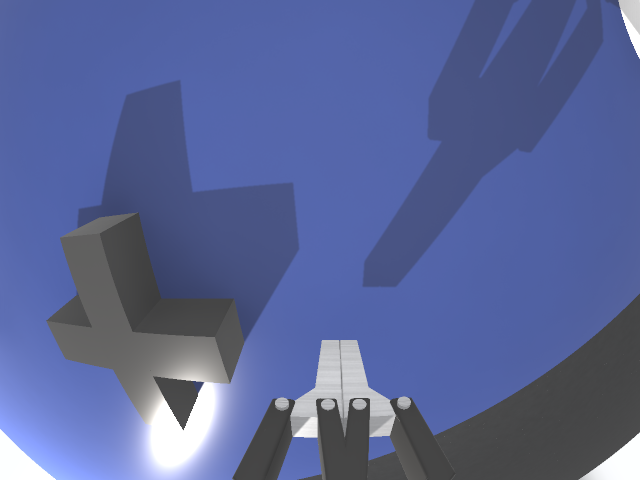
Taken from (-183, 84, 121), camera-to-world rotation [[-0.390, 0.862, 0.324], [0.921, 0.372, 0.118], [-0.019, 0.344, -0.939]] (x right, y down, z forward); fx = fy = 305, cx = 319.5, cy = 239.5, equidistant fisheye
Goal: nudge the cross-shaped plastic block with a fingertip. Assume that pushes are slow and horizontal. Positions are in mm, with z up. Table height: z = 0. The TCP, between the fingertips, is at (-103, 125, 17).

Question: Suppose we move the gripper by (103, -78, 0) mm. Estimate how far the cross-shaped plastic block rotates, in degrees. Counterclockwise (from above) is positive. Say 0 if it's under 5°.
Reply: -25

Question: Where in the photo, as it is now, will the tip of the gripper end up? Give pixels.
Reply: (156, 411)

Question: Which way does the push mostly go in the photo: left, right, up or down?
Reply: left

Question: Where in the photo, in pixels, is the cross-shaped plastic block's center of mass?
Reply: (135, 334)

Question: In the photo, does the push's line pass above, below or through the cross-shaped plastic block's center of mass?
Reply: Below it

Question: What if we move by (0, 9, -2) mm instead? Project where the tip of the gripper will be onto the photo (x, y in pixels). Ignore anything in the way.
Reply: (356, 353)

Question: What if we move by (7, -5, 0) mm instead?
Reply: (323, 358)
